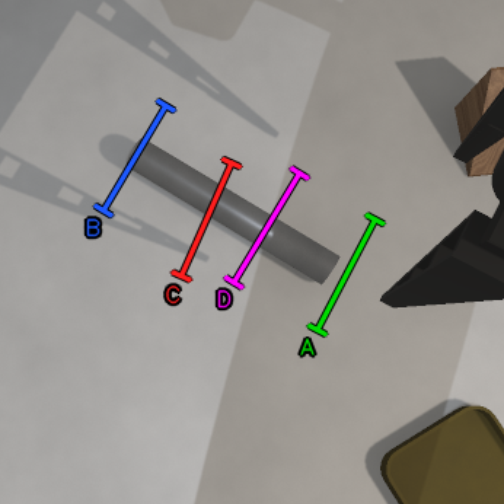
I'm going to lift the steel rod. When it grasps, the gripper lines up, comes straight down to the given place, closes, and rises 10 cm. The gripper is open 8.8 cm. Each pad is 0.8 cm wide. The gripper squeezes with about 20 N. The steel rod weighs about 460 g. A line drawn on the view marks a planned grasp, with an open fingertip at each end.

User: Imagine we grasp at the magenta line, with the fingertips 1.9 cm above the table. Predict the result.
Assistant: It slips out of the fingers as they lift.
